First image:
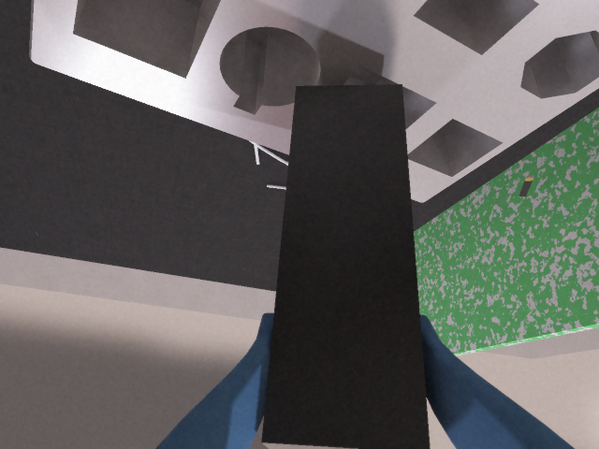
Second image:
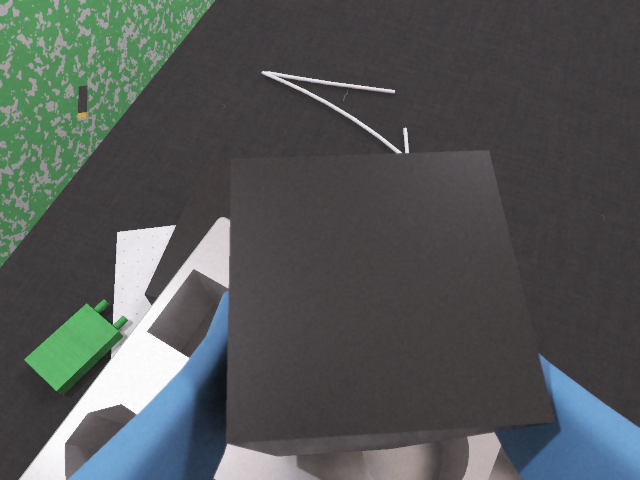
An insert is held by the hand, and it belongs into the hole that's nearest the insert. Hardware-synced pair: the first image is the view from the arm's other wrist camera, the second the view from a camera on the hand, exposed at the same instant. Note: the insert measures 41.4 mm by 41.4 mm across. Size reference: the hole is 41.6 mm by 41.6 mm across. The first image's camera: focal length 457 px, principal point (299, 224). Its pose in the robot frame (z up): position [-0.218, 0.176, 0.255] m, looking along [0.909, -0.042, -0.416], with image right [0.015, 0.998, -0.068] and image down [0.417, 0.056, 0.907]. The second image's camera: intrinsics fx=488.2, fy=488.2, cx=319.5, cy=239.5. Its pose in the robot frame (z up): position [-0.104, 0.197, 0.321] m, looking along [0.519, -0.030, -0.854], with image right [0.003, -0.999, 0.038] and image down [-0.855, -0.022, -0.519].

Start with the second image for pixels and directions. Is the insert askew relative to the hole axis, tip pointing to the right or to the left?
left

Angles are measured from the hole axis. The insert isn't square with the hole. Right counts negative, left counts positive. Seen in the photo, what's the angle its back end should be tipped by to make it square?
2°

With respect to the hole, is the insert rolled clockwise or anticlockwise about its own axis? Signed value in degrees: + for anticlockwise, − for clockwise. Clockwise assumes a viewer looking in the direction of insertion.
+34

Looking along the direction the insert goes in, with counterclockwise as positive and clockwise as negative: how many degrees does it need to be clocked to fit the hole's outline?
-34°

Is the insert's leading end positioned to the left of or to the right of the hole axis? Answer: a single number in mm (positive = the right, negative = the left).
+11.4

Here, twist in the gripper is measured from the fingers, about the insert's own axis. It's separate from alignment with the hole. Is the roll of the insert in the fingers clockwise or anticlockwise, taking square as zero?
anticlockwise

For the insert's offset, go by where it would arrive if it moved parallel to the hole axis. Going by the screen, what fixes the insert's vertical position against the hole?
Bring it higher

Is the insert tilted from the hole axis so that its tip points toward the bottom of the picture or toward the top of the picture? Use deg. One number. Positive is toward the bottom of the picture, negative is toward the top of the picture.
-2

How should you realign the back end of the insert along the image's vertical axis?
Tilt it up

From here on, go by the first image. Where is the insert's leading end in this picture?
(347, 122)

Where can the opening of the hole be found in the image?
(370, 114)

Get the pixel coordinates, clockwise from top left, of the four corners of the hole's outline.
(360, 65), (436, 102), (378, 153), (308, 125)

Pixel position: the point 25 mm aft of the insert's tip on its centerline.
(347, 168)

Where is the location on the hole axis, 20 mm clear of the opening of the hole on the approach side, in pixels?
(372, 148)

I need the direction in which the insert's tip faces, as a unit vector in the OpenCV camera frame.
[0.06, -0.85, 0.52]

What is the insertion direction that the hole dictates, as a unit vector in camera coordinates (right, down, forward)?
[0.02, -0.87, 0.49]

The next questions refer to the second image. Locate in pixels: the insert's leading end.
(330, 393)

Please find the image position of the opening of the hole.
(302, 377)

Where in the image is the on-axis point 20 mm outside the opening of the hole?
(299, 366)

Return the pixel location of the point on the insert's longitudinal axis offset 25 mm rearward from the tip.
(334, 384)

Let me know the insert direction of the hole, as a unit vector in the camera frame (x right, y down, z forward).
[0.01, 0.45, 0.89]

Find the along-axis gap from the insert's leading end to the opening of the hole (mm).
12.9

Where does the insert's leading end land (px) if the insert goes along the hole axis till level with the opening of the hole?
(330, 398)

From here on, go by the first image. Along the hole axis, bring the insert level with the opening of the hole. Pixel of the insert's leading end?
(346, 100)

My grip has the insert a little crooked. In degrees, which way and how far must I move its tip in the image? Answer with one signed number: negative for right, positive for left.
2°

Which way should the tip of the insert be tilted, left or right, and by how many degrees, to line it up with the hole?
Left, 2 degrees
